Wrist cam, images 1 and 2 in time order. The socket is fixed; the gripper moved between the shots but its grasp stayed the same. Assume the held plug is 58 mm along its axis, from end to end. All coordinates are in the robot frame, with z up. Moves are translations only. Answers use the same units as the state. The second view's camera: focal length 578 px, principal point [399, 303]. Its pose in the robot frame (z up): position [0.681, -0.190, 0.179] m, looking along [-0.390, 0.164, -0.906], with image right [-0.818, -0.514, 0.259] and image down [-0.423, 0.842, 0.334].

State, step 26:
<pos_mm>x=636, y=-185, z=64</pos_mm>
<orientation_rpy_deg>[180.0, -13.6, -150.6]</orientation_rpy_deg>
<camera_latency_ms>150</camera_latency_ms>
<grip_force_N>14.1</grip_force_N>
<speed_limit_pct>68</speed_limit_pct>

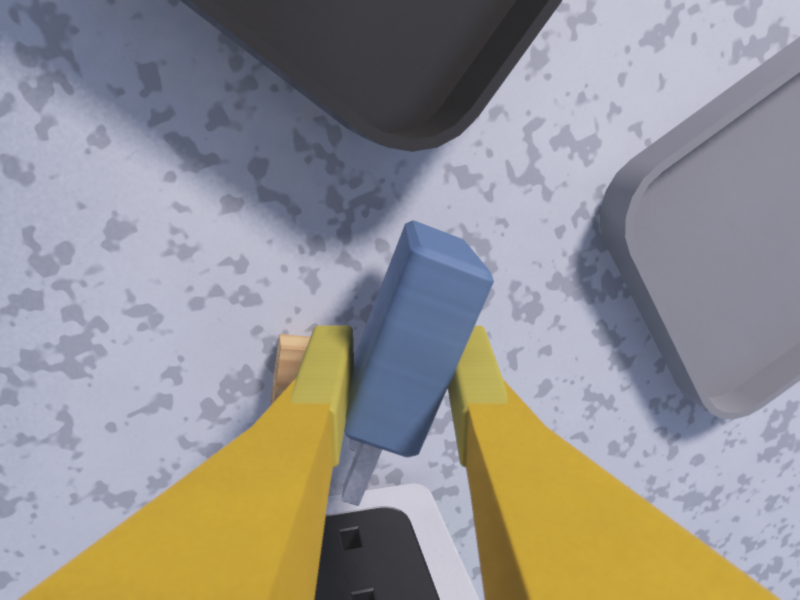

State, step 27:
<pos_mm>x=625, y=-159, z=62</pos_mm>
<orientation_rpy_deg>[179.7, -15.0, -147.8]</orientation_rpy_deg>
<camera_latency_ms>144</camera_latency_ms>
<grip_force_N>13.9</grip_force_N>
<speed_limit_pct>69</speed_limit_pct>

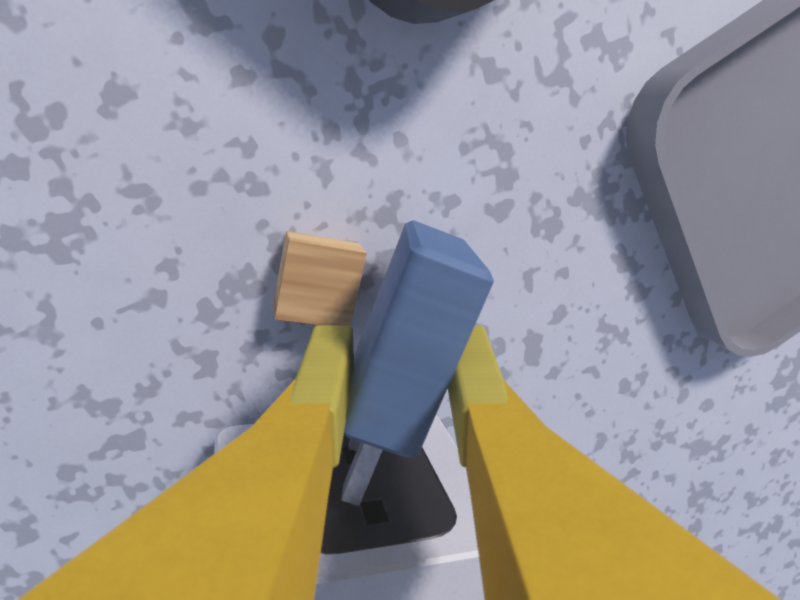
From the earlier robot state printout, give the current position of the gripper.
x=625, y=-159, z=62

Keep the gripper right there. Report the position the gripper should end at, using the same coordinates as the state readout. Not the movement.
x=625, y=-159, z=62

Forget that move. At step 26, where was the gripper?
x=636, y=-185, z=64
